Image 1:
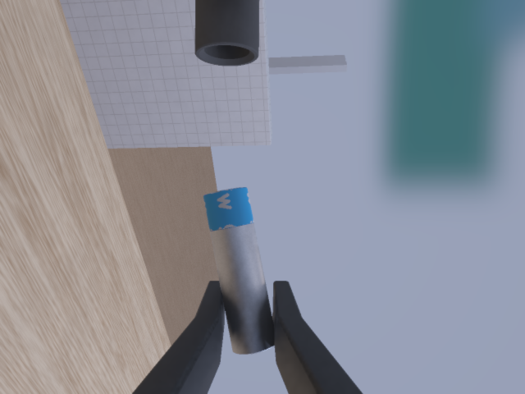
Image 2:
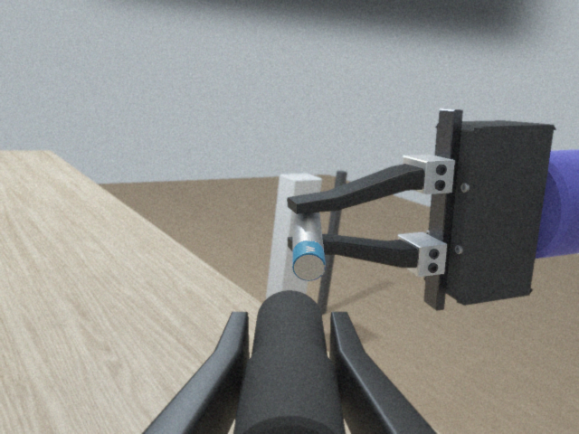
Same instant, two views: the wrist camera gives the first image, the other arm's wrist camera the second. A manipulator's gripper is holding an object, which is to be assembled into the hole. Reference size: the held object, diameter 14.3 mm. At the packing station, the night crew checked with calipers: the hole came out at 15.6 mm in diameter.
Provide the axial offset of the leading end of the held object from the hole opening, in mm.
46.7
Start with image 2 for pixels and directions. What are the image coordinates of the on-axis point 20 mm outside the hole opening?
(289, 294)
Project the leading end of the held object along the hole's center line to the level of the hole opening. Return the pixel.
(314, 319)
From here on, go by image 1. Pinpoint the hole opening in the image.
(226, 55)
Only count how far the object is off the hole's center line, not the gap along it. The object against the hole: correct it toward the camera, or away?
away
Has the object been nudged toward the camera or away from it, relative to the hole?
Toward it
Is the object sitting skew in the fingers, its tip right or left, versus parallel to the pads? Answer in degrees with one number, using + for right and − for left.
-12
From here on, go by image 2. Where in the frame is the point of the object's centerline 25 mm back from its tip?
(307, 239)
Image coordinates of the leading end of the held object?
(308, 267)
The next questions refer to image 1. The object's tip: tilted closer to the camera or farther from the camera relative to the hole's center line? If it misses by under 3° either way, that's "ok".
ok
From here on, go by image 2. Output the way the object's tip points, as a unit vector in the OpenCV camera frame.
[-0.01, 0.45, -0.89]
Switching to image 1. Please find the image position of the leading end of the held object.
(225, 190)
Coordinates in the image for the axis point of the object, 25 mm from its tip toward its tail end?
(239, 268)
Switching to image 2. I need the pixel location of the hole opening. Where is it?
(289, 320)
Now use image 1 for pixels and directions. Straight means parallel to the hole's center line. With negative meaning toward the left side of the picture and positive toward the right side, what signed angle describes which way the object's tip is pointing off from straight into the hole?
-11°
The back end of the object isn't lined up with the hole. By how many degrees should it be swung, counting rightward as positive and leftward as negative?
-11°
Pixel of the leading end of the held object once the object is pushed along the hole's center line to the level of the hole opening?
(226, 46)
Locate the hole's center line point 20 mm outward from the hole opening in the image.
(226, 113)
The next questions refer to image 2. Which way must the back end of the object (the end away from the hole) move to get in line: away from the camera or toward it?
Away from the camera
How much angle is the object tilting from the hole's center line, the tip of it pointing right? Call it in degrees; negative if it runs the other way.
-1
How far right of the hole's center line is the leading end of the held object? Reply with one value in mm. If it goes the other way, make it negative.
8.4
